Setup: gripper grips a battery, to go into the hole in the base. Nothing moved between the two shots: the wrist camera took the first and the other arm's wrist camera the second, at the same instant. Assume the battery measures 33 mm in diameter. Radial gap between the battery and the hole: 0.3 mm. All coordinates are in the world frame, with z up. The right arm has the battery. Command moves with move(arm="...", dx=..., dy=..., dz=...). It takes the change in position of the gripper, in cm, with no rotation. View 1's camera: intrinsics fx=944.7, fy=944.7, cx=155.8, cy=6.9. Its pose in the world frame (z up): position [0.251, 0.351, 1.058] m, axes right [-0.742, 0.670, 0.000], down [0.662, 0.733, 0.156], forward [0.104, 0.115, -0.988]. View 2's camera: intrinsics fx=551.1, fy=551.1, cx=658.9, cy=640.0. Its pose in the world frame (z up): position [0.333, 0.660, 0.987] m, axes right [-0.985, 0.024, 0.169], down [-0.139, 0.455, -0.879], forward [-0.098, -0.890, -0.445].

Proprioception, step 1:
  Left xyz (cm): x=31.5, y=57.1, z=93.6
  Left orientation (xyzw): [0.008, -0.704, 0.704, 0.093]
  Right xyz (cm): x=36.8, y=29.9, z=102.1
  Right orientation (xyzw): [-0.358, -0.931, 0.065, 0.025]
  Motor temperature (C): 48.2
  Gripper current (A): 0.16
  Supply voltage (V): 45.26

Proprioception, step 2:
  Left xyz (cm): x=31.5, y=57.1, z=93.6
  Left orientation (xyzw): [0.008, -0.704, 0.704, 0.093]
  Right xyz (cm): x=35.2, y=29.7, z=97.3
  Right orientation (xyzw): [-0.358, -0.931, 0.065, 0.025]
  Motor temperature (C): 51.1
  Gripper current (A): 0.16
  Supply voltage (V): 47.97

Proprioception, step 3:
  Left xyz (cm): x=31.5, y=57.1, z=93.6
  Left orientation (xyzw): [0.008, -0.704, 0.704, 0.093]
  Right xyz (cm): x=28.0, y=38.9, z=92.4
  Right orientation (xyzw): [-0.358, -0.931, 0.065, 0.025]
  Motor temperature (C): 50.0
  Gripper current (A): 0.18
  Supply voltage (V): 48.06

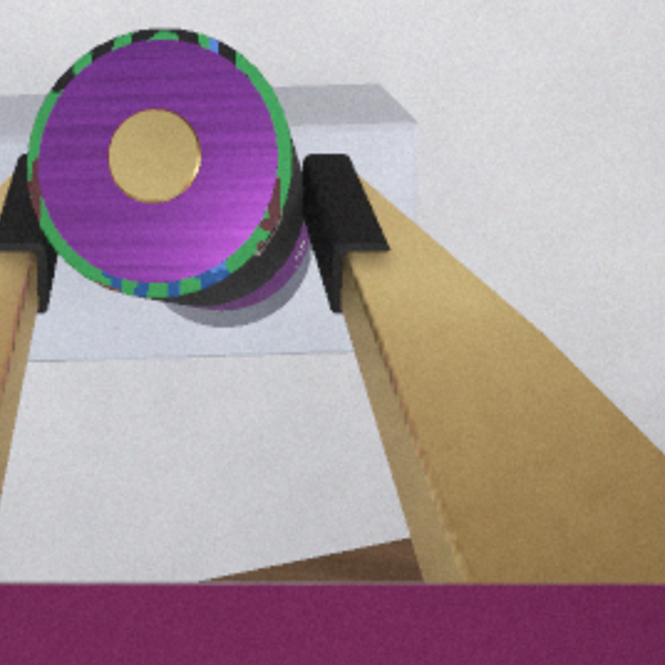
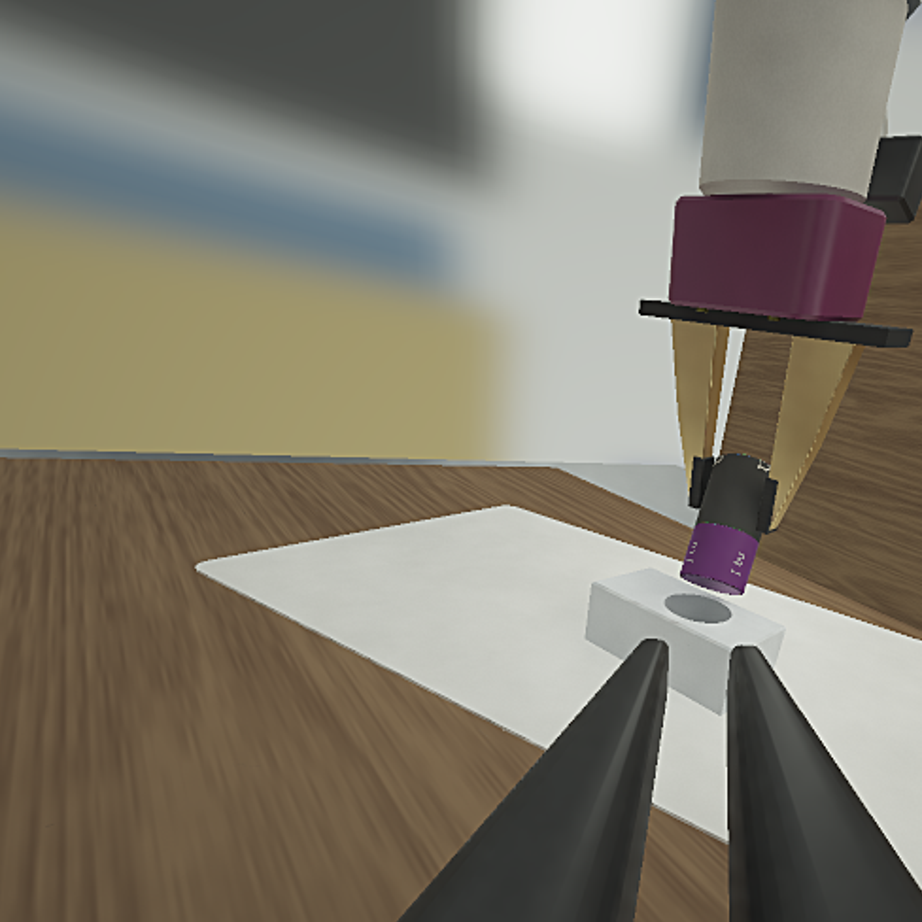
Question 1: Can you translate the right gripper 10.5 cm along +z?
move(arm="right", dx=0.0, dy=0.0, dz=10.5)
